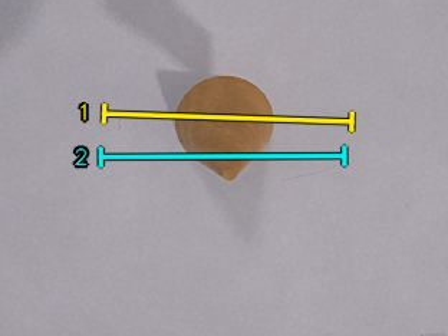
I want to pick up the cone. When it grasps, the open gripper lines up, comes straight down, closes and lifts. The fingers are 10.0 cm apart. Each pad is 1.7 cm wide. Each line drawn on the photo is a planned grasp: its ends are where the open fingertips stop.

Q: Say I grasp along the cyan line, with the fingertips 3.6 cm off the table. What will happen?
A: It's held firmly, and lifts cleanly.
